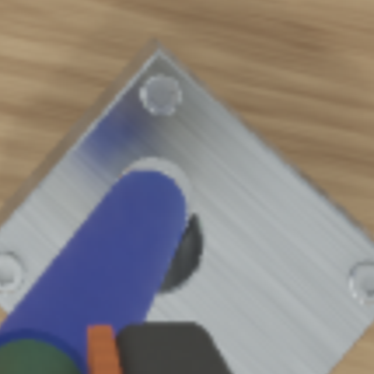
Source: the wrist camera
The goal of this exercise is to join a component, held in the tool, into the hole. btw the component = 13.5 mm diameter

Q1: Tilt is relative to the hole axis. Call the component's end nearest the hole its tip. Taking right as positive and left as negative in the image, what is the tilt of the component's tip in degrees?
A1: 9°

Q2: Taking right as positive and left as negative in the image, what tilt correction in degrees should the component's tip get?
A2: -9°

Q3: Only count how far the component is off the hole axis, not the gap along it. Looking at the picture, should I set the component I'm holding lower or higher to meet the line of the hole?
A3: lower

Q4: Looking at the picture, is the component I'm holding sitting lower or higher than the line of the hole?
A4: higher

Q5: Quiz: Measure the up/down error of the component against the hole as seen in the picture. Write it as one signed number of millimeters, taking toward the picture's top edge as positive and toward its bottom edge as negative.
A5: +8 mm
